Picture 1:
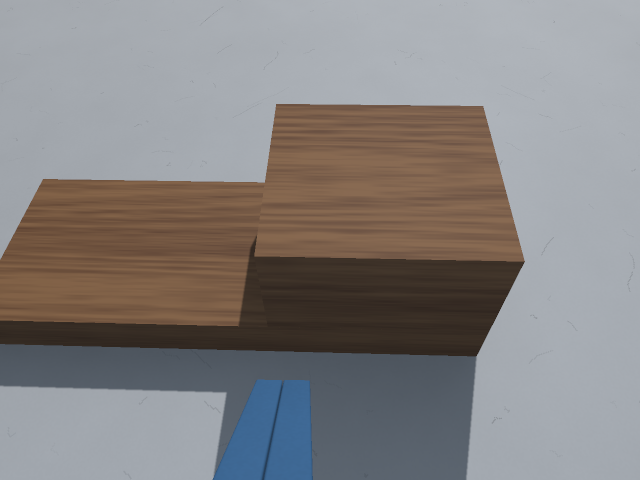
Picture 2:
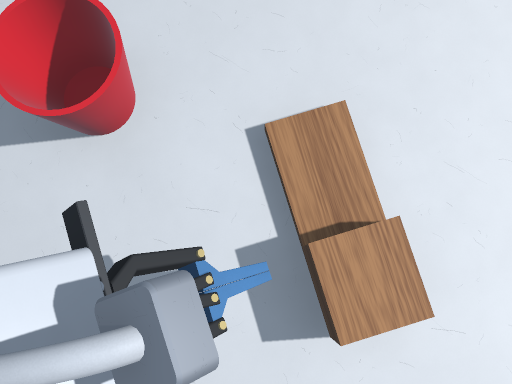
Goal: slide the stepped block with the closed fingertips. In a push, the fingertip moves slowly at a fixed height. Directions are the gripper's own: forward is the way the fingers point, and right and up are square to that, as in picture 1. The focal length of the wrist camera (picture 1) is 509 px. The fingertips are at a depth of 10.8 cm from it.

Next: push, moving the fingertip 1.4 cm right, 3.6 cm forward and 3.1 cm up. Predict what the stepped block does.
It slides, and turns counterclockwise by about 10° (seen from above).

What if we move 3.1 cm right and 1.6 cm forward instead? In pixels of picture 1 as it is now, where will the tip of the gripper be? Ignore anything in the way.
(417, 386)

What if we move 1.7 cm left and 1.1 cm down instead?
(205, 464)
